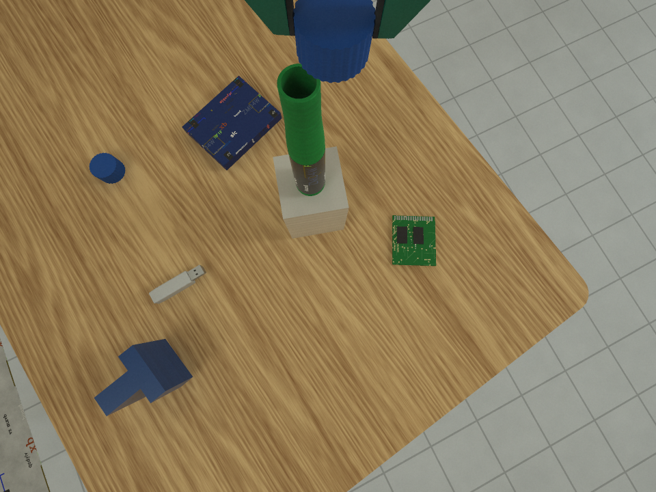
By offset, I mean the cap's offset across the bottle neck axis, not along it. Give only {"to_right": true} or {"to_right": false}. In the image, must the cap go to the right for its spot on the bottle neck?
{"to_right": false}
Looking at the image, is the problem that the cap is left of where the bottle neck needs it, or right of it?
It's right of it.
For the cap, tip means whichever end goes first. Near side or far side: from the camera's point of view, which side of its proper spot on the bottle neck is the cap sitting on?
Near side
